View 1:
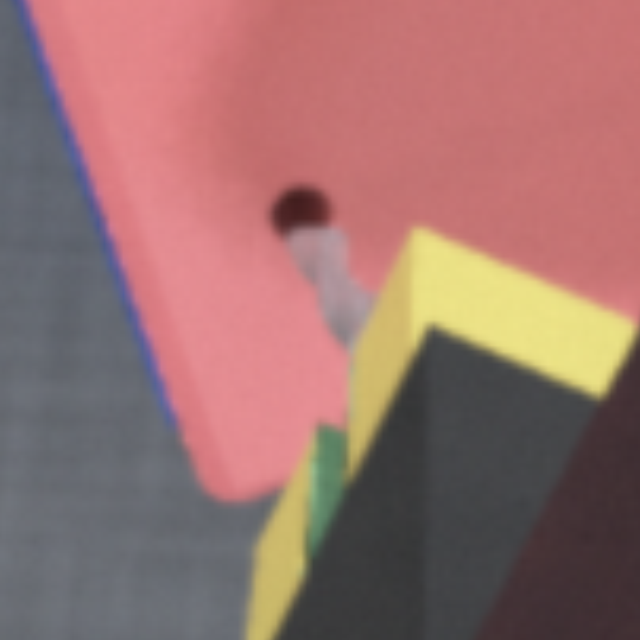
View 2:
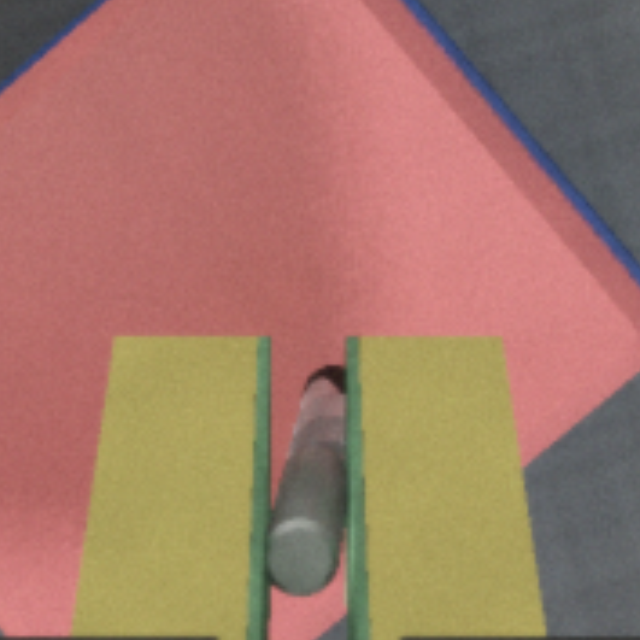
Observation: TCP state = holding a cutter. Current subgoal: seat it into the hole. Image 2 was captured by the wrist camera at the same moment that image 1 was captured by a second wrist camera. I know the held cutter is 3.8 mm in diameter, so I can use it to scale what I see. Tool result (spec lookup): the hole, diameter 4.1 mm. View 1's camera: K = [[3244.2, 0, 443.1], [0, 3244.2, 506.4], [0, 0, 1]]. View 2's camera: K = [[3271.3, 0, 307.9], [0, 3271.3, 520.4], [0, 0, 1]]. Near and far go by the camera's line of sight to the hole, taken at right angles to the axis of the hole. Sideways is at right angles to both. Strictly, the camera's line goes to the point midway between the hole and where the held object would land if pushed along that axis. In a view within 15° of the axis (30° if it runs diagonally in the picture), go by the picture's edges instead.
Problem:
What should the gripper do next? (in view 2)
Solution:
It's lined up and straight, so slide it straight in.
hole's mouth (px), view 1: [301, 215]
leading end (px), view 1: [315, 239]
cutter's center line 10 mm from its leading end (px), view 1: [350, 306]
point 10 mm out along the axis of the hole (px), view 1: [335, 279]
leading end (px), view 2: [330, 405]
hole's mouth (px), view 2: [334, 396]
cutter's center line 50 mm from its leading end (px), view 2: [302, 549]
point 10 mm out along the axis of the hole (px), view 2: [329, 418]
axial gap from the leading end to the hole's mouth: 4.0 mm
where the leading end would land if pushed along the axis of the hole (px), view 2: [332, 396]
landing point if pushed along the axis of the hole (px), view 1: [302, 213]
